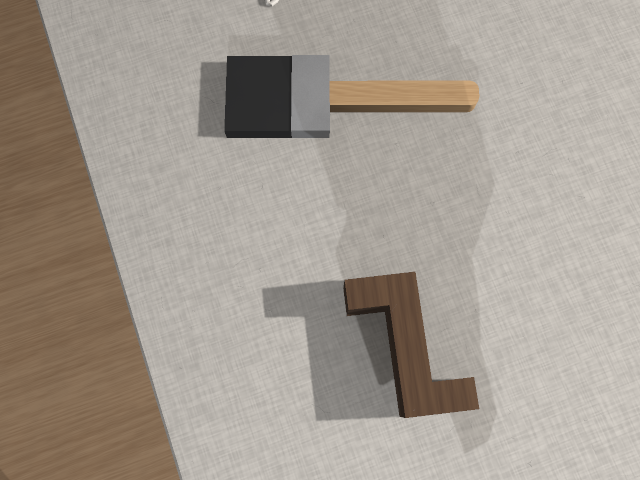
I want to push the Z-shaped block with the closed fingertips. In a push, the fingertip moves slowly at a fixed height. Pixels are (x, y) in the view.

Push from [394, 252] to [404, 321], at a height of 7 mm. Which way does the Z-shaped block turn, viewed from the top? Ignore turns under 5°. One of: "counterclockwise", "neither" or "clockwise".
neither
